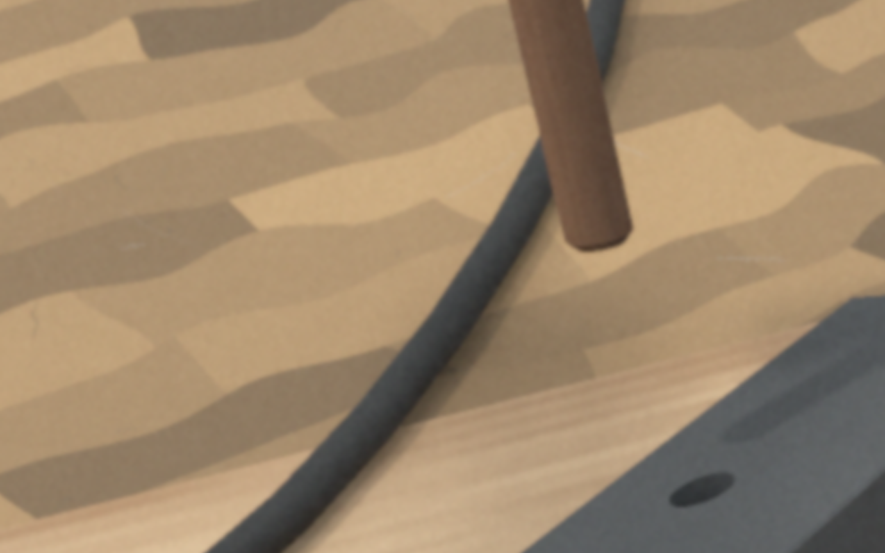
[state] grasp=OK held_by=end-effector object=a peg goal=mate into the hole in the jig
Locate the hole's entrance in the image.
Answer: (701, 489)

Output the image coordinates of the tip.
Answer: (601, 244)

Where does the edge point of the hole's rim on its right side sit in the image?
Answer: (734, 476)

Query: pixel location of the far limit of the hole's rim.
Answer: (697, 478)

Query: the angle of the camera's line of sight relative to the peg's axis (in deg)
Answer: 76°

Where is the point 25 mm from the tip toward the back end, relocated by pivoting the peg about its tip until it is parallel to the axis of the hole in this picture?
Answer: (513, 25)

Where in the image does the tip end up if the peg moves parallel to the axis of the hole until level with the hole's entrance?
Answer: (692, 471)

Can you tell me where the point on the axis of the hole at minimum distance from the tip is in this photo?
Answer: (609, 258)

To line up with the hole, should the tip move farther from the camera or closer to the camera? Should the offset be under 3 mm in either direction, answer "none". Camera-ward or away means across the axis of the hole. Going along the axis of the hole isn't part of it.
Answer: closer

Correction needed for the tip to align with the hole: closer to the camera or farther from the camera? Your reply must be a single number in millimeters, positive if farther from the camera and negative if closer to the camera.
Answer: -7

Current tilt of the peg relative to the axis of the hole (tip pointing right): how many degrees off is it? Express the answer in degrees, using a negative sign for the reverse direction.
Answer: -9

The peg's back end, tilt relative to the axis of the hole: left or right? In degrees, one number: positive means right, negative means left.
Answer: +9

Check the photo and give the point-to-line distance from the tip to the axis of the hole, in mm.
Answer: 7 mm
